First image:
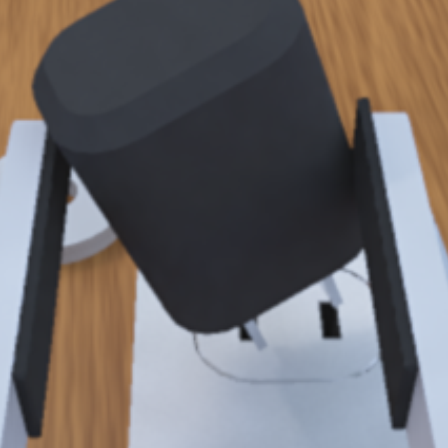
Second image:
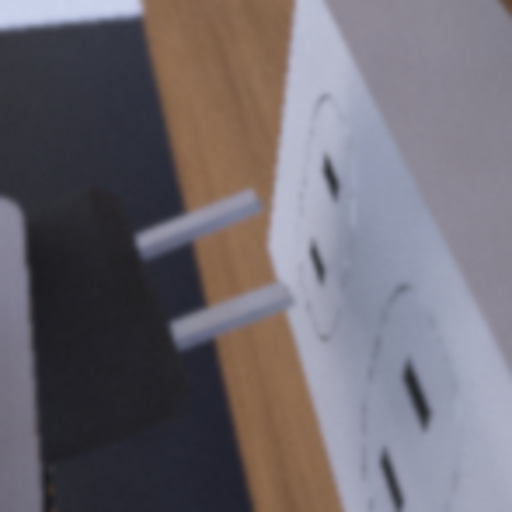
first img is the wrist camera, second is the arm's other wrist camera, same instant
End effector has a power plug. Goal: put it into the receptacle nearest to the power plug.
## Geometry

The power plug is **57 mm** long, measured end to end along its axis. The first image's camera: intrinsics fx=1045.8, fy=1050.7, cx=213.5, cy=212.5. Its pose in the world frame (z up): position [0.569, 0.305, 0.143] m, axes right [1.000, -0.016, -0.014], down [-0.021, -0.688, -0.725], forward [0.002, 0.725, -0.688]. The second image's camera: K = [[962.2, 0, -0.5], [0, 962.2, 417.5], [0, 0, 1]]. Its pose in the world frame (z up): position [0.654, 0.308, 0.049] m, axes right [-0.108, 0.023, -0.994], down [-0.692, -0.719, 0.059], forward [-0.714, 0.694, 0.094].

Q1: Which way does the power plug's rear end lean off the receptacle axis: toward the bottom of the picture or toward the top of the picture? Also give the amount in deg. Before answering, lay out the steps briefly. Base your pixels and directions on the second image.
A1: Tip at (274, 246)
30 mm back along its center line: (50, 335)
If it were straight, that would be at (31, 264)
The difference has a component of 72.8 px toward the bottom of the picture
At about 7.84 px/mm, that's 72.8 / 7.84 = 9.3 mm
Its rear end leans asin(9.3 / 30) = 18° that way, so its tip points toward the top of the picture
Answer: Down, 18°
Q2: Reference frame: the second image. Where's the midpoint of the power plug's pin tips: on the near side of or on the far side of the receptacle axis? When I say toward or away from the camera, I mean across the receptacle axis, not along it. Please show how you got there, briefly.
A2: The second image: tip at (274, 246), receptacle at (323, 221)
The first image: tip at (292, 313), receptacle at (288, 320)
Let g be the gap along the axis, d the offset away from the second image's camera, and s the offset downward in the second image
s ≈ 2.6 mm
In the second image it looks 5.8 mm out along the axis: 0.97 g + 0.24 d = 5.8
In the first image it looks 0.5 mm across the axis (right is positive): -0.68 d - 0.74 s = 0.5
Solving: g = 6.9 mm, d = -3.6 mm
Answer: Near side
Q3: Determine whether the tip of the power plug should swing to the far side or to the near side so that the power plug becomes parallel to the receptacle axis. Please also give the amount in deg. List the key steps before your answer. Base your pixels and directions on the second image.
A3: If it were straight, the power plug would be seen about 79° from end-on
It's seen about 85° from end-on
Its rear end leans 85 - 79 = 6° to the far side, so its tip points to the near side
Answer: Far side, 6°
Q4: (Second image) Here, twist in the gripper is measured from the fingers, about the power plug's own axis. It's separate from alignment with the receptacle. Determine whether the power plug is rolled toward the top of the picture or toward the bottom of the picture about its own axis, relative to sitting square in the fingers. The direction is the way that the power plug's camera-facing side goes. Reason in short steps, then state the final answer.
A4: Across its tip, its midline runs from (256, 193) to (291, 297)
Square in the fingers, that would run from (261, 202) to (286, 287)
So it's rolled about 22° toward the top of the picture
Answer: Up
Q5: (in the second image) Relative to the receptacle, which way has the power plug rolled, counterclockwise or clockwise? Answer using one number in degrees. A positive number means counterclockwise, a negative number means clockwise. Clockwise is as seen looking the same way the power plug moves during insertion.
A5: 21
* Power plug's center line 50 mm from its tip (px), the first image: (176, 74)
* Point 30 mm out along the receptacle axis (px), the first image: (296, 175)
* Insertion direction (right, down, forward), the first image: [0.01, 0.73, 0.69]
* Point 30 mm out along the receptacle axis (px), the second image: (84, 239)
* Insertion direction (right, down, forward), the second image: [0.99, -0.06, -0.09]
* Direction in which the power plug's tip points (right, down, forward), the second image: [0.91, -0.34, -0.24]
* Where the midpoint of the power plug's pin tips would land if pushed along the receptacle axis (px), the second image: (331, 242)
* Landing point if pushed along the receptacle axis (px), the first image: (291, 343)
